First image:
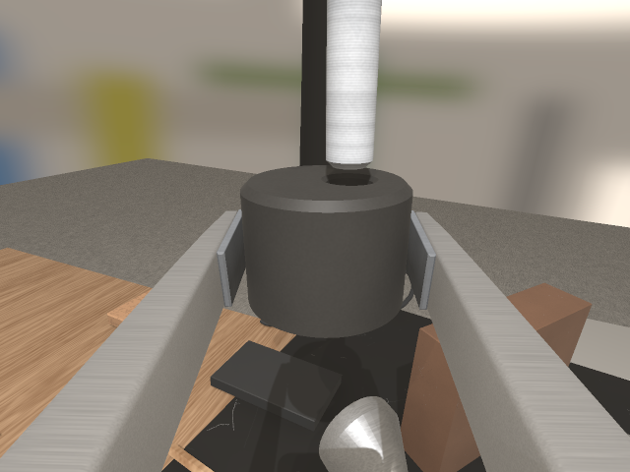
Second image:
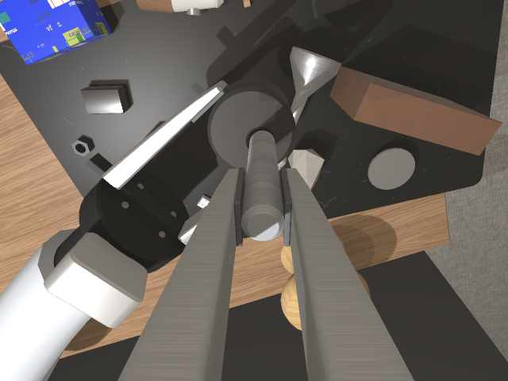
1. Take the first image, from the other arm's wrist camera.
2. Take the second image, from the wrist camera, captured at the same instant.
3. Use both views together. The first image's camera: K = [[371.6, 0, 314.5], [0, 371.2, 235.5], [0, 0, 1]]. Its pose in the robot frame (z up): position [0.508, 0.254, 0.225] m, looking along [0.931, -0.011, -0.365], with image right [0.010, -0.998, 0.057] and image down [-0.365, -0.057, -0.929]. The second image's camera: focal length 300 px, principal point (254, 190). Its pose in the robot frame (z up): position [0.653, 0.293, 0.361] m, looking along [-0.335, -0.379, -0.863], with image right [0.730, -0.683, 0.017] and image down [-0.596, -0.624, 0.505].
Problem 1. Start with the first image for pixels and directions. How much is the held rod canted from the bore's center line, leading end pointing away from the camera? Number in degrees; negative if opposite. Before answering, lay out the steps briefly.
If it were straight, the held rod would be seen about 79° from end-on
It's seen about 79° from end-on
Its rear end leans 79 - 79 = 0°
Answer: 0
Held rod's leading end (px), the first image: (349, 166)
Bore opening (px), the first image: (349, 179)
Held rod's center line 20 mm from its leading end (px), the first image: (351, 93)
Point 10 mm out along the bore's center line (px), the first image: (350, 144)
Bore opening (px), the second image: (260, 141)
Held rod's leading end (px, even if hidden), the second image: (262, 141)
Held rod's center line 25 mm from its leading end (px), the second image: (262, 158)
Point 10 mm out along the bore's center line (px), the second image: (260, 147)
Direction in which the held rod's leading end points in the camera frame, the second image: [0.02, -0.47, 0.88]
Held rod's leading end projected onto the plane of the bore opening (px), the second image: (262, 139)
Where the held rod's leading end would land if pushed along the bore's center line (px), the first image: (348, 177)
